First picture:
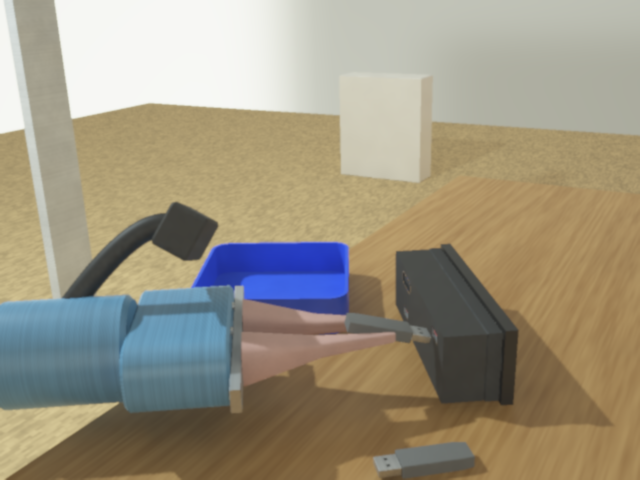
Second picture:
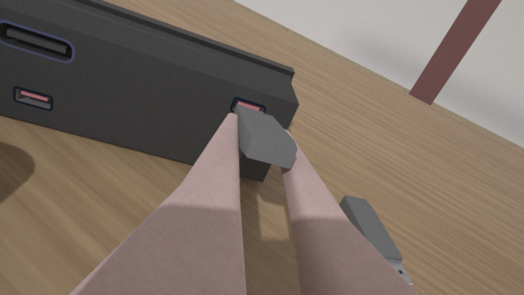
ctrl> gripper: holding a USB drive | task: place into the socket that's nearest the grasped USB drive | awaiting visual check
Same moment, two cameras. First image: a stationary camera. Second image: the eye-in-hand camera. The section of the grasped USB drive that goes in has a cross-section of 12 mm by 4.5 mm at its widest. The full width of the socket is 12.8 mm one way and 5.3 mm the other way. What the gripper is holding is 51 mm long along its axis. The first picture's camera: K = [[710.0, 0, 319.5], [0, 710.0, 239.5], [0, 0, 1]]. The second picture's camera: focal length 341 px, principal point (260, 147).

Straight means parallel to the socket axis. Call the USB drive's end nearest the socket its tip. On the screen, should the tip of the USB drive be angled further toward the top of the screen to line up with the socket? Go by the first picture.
Yes
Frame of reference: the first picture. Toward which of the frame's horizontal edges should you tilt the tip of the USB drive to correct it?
Toward the top edge
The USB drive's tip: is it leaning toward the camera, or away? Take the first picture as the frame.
away
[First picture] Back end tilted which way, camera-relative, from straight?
Toward the camera.
